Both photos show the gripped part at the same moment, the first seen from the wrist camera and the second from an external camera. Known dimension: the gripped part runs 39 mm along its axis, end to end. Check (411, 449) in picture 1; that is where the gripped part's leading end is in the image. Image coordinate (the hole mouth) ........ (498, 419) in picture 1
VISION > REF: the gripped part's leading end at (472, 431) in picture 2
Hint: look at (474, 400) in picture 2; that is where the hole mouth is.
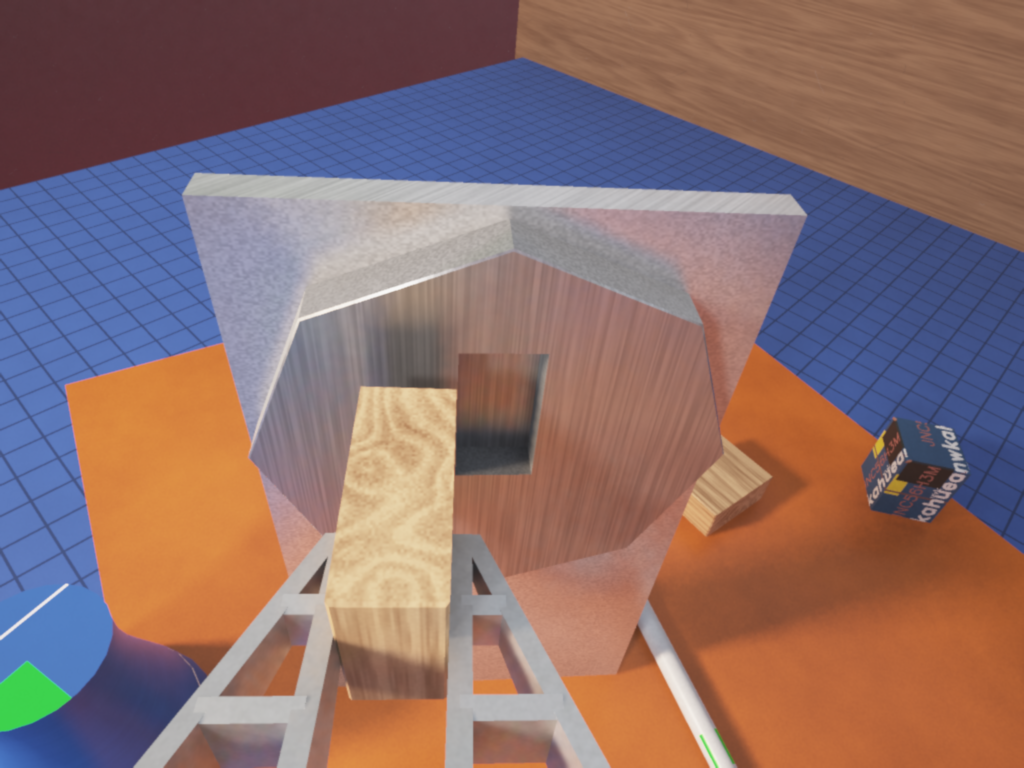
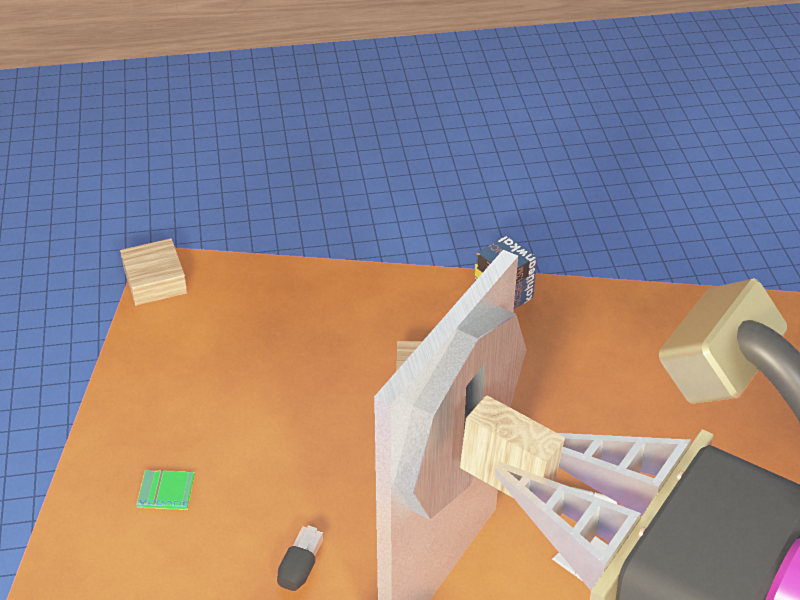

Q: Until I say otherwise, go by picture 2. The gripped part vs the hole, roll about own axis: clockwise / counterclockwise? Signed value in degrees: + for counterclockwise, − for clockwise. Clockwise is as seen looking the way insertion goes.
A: 0

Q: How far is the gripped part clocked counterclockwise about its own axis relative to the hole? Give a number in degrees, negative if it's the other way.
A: 0

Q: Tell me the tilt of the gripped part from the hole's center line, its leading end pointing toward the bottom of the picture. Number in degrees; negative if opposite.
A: -3

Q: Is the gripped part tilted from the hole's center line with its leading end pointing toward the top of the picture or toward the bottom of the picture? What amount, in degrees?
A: Up, 3°

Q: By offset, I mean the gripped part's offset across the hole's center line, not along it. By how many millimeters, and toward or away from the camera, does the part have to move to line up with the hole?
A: 11.4 mm away from the camera.

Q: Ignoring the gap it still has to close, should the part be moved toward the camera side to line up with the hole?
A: No

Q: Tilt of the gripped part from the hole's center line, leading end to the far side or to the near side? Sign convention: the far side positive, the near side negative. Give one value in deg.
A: -1

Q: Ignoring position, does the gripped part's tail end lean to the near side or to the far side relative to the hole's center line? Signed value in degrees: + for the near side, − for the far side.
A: -1
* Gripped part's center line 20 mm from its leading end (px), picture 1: (403, 543)
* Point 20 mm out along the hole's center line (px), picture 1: (505, 500)
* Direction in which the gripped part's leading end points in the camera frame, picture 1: [-0.04, -0.72, 0.70]
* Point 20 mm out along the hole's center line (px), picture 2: (513, 419)
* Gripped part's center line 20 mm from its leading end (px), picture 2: (511, 453)
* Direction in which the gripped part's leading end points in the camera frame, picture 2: [-0.82, -0.43, 0.38]
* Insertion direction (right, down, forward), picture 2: [-0.84, -0.37, 0.39]
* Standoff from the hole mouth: 0.0088 m
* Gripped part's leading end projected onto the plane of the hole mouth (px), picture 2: (455, 423)
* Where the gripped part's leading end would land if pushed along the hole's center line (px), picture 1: (413, 415)

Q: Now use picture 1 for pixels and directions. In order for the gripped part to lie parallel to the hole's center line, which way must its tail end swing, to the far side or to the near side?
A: Near side

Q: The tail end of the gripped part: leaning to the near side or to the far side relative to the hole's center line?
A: Far side
